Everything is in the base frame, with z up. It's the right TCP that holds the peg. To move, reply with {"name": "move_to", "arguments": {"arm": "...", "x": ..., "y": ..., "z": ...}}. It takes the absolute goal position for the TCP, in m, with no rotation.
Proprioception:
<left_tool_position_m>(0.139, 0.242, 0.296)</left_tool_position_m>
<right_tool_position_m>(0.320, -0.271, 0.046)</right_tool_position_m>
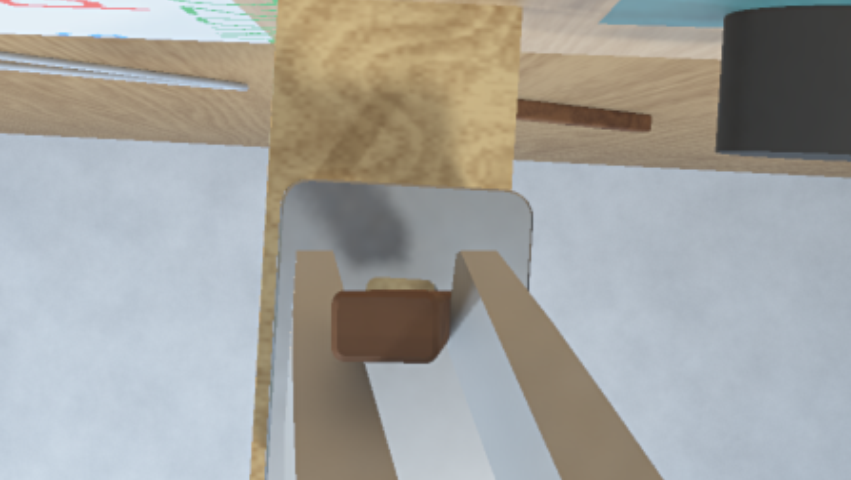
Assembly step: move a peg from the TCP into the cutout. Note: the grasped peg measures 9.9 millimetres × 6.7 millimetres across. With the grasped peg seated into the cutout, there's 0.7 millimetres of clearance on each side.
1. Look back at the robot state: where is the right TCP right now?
(0.320, -0.271, 0.046)
